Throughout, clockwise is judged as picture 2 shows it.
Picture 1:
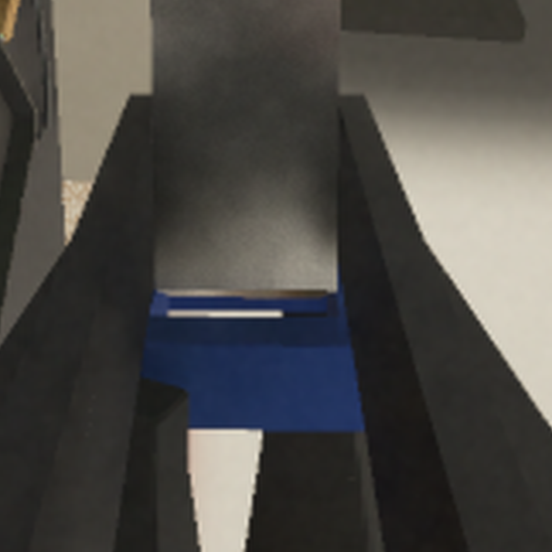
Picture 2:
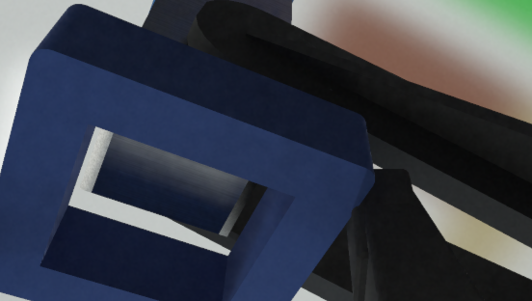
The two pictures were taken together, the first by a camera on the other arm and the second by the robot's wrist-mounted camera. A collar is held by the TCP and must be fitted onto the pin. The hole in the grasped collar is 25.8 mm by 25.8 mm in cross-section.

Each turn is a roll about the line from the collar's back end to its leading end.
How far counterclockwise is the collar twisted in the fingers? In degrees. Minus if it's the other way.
-25.2
